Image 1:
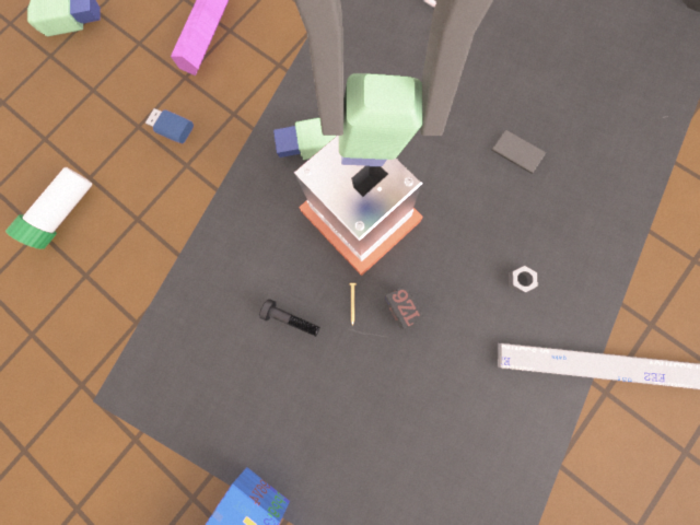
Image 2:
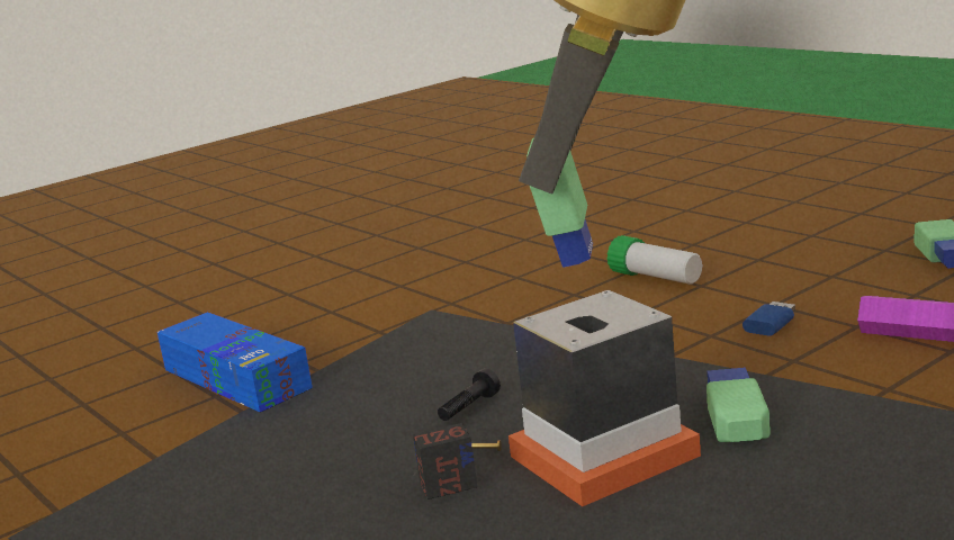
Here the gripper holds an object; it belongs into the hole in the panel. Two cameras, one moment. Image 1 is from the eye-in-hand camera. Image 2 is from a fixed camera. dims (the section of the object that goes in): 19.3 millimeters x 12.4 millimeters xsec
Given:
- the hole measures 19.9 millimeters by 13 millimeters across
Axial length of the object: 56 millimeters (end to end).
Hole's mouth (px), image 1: x=368, y=177
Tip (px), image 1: x=361, y=152
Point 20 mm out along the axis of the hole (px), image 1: x=367, y=160
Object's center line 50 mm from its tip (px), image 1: x=385, y=101
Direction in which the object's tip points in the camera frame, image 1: [-0.12, 0.01, 0.99]
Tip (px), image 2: x=578, y=254
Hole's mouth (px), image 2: x=588, y=323
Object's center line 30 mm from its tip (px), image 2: x=559, y=195
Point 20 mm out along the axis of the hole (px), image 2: x=584, y=282
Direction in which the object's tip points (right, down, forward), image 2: [0.32, 0.84, 0.43]
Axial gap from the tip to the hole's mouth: 32.3 mm
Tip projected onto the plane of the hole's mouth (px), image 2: x=584, y=321
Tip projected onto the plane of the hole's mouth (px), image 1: x=363, y=181

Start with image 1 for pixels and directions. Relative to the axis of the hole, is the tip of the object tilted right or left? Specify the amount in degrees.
Left, 10 degrees

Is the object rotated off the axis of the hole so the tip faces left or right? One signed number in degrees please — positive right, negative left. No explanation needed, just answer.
-10

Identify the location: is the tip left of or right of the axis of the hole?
Left

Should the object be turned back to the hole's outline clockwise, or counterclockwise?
counterclockwise

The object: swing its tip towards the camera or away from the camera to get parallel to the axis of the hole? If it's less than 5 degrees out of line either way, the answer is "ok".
Towards

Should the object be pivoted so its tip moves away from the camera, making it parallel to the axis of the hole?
No

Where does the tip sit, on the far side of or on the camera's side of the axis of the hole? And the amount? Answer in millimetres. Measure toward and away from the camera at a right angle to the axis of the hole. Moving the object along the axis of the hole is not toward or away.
Camera's side, 1.9 mm
